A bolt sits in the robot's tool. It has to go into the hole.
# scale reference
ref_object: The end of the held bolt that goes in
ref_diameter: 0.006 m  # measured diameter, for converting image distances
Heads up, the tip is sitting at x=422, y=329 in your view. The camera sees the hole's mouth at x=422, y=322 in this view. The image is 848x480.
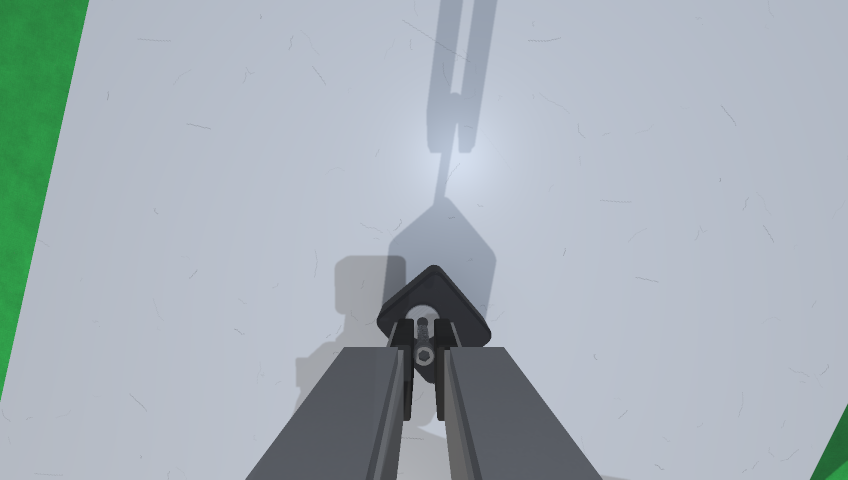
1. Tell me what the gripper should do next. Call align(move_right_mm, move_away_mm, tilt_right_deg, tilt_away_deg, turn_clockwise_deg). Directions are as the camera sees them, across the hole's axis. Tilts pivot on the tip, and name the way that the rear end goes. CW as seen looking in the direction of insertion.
align(0.0, -0.2, -2, 0, 0)

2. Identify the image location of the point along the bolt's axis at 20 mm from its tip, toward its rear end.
x=423, y=345

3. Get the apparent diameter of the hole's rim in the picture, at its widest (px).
11

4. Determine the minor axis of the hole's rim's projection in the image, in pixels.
11

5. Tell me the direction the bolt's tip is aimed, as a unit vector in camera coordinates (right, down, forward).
[-0.03, -0.10, 0.99]

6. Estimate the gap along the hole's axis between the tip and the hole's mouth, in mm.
10.2

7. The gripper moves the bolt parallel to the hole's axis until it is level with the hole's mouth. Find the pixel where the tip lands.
x=422, y=322

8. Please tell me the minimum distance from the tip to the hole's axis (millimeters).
0.2
